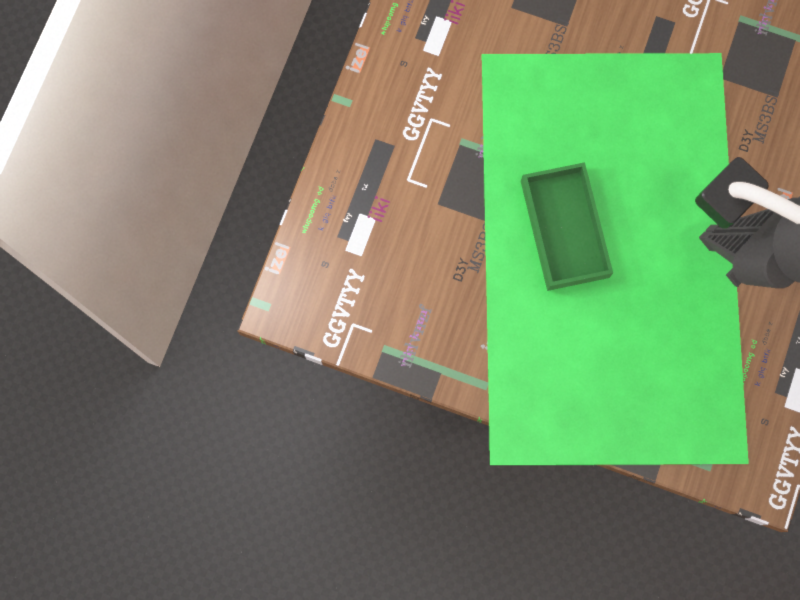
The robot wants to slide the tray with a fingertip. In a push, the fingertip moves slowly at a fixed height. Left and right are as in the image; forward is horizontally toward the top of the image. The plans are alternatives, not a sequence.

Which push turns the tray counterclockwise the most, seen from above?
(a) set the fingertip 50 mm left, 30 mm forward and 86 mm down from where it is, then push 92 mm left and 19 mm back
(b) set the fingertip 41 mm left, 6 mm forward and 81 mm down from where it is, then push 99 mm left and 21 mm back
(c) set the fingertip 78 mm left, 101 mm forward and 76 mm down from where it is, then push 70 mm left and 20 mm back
(c)
